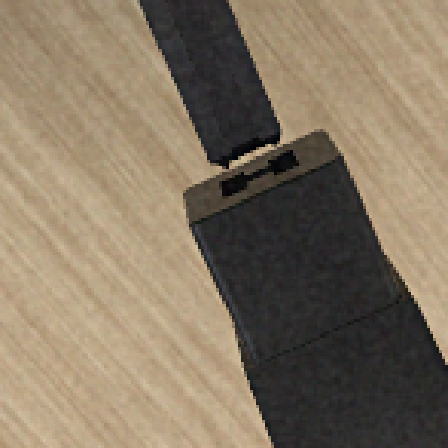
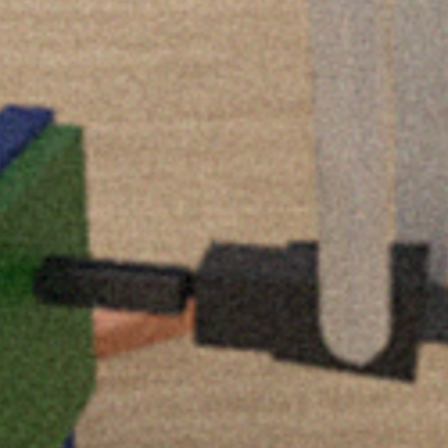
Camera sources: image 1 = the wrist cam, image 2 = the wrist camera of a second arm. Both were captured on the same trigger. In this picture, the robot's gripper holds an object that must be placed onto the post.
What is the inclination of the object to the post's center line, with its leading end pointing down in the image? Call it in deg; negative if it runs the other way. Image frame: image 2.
0

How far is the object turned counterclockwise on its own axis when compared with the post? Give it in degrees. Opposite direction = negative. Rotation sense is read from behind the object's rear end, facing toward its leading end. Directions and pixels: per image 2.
0
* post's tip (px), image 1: (249, 153)
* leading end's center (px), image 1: (258, 173)
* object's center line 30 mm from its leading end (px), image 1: (371, 431)
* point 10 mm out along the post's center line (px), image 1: (288, 243)
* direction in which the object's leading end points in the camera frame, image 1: [-0.40, -0.86, -0.32]
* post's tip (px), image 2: (191, 291)
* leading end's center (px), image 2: (202, 292)
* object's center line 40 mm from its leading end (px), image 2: (405, 310)
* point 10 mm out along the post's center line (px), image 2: (241, 296)
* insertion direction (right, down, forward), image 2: [-0.99, -0.08, 0.12]
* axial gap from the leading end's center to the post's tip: 2.3 mm
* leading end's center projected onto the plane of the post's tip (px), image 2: (191, 291)
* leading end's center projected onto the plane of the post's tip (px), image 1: (249, 153)
